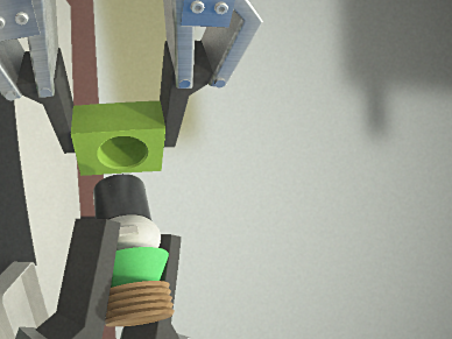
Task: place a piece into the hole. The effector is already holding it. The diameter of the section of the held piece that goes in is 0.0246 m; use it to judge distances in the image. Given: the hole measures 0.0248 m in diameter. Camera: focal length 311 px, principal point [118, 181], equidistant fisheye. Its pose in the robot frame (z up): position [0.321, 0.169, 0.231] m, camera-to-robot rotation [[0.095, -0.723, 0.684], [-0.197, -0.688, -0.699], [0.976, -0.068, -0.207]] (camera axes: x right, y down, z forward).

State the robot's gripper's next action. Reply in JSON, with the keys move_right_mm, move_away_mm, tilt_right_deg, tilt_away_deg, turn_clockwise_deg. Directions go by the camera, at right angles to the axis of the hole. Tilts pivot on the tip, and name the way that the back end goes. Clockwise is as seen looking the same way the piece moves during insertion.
{"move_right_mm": 3.0, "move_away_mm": 2.1, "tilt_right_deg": -5, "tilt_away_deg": -2, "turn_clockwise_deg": 0}

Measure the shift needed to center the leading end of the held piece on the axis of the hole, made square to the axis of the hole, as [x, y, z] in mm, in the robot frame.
[0.7, -2.5, 2.5]

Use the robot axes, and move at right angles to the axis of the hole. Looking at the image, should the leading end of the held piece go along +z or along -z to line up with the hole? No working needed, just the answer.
+z

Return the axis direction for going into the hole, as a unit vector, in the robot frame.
[0.98, 0.17, -0.10]

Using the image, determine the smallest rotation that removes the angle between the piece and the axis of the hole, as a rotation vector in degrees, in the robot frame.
[1, -5, -3]
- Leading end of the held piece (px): [118, 188]
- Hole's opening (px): [122, 153]
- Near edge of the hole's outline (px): [122, 137]
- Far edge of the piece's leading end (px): [119, 200]
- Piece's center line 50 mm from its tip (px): [134, 292]
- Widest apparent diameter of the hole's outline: 47 px
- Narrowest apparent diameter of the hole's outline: 31 px
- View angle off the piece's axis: 58 degrees
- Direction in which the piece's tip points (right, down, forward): [-0.13, -0.83, 0.54]
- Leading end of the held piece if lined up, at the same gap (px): [124, 190]
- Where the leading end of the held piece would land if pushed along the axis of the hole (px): [116, 151]
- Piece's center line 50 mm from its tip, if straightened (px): [123, 292]
